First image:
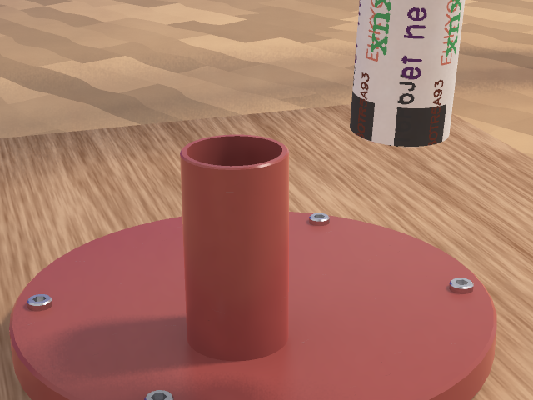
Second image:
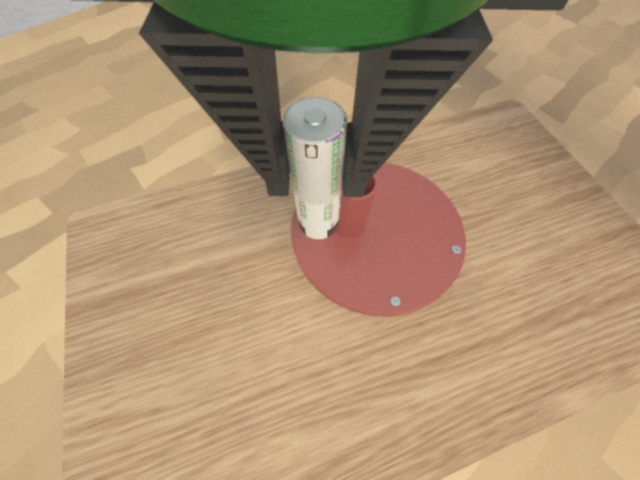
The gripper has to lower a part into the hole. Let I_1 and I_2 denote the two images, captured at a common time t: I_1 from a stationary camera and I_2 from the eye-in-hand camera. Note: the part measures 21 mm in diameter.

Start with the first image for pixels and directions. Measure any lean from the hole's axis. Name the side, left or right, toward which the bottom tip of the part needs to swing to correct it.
right

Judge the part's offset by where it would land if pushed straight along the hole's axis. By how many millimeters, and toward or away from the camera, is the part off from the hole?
23.2 mm toward the camera.

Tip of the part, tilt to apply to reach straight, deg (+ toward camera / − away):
2°

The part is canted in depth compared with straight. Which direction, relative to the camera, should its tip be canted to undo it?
Toward the camera

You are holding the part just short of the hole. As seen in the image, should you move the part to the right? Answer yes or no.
No

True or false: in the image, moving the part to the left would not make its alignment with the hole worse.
True

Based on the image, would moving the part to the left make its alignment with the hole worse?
No
